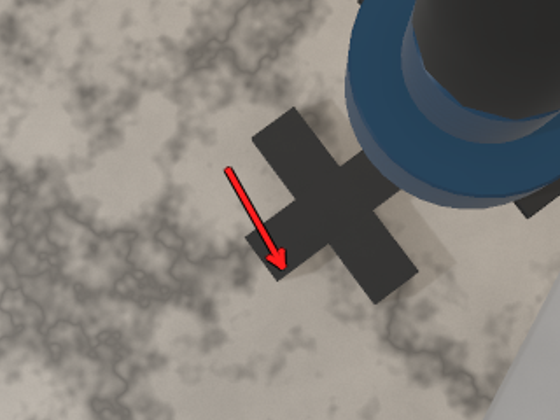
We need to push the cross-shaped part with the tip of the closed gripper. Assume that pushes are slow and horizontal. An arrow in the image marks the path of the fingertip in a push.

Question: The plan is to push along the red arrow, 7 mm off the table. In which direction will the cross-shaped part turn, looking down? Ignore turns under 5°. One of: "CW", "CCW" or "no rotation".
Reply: CCW
